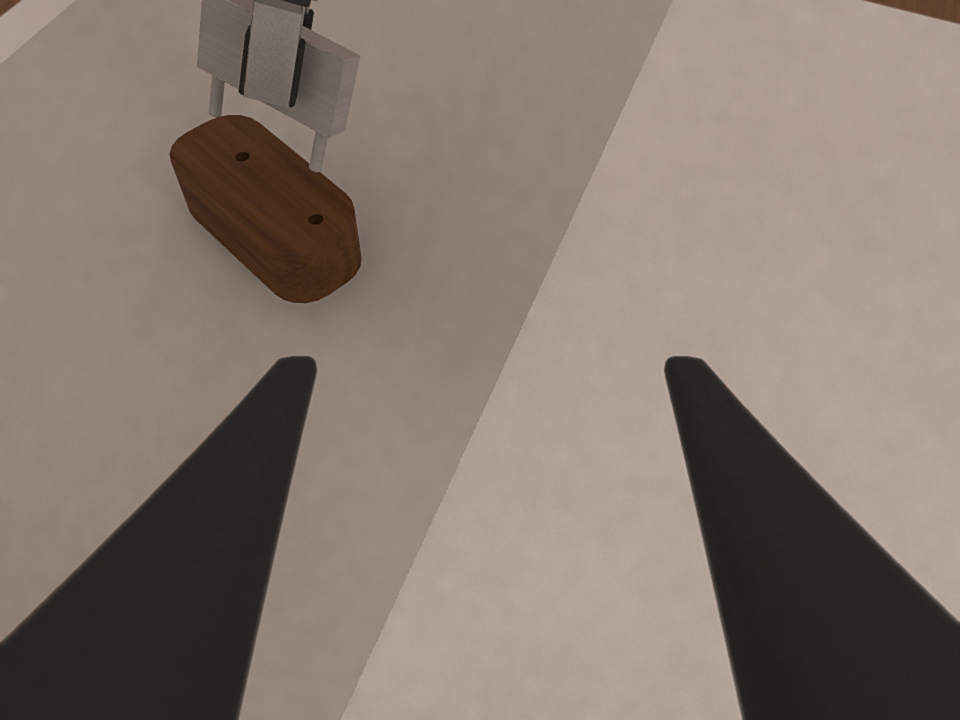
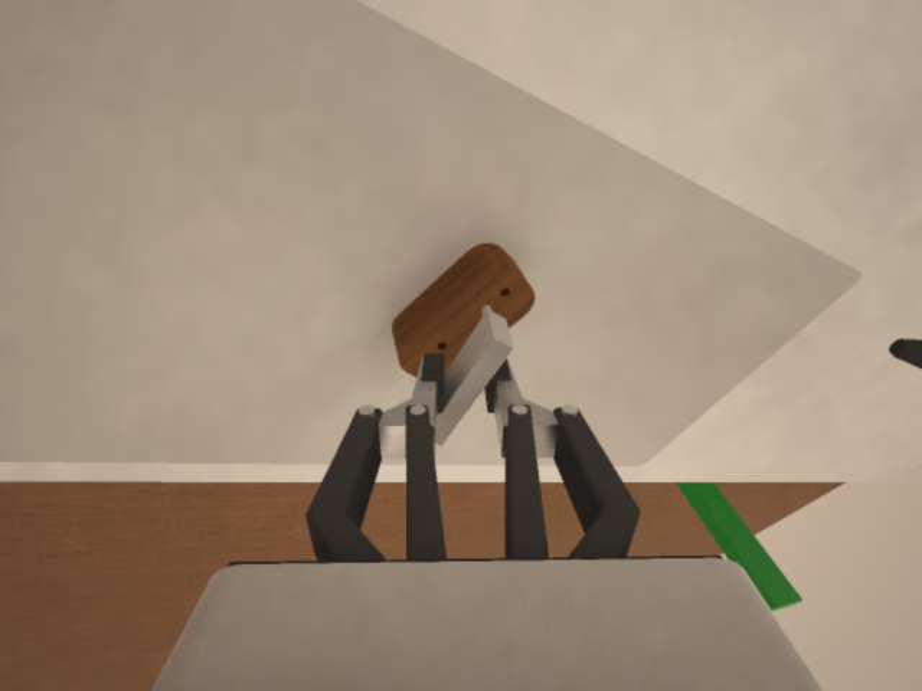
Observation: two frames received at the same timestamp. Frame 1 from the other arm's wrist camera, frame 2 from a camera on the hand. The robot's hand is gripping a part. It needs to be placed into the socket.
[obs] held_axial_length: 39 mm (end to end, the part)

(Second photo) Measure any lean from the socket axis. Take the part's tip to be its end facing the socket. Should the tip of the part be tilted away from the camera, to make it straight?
No
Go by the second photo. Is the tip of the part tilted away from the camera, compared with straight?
Yes
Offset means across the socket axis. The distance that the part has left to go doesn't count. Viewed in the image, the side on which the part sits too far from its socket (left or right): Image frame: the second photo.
Left
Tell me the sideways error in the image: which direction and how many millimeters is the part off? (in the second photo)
Left, 8.1 mm
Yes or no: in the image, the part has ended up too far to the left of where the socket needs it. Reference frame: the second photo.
Yes
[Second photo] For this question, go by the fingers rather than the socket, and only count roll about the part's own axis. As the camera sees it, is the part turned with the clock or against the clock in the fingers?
with
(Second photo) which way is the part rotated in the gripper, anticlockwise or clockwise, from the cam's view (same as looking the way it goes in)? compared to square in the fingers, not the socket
clockwise
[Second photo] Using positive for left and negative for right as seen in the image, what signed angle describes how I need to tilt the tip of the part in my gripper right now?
8°
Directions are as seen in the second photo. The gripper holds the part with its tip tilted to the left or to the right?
The tip is tilted to the right.
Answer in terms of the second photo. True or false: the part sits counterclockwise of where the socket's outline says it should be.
True.
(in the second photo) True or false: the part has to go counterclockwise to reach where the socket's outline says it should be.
False.
